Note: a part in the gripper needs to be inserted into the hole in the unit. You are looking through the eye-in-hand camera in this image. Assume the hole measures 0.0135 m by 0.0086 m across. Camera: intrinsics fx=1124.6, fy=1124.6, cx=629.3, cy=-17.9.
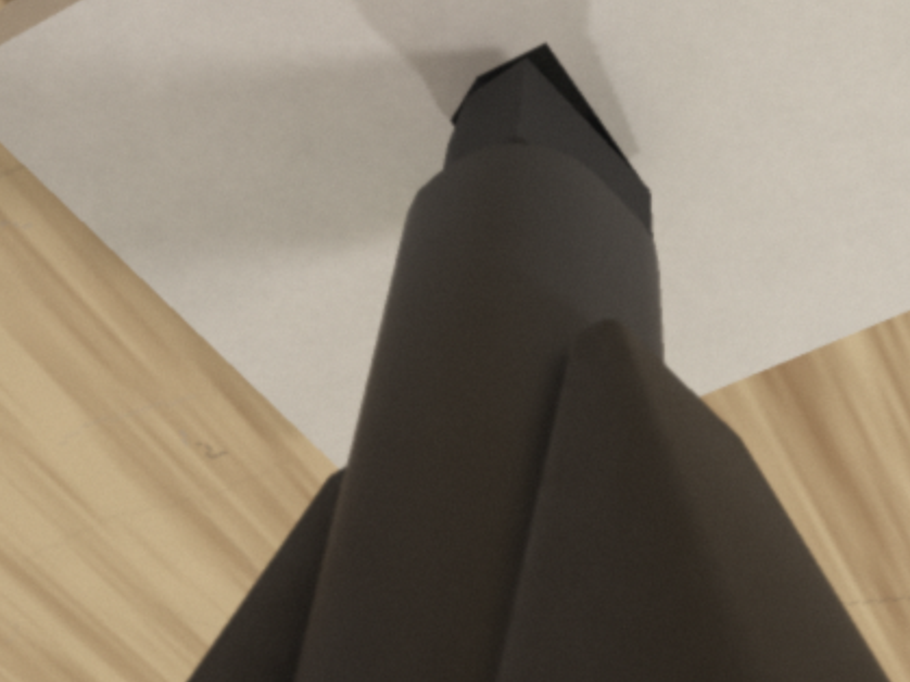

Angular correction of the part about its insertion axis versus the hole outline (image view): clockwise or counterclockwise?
clockwise
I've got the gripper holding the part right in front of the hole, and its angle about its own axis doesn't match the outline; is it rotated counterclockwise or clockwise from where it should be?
It's rotated 8° counterclockwise from where it should be.
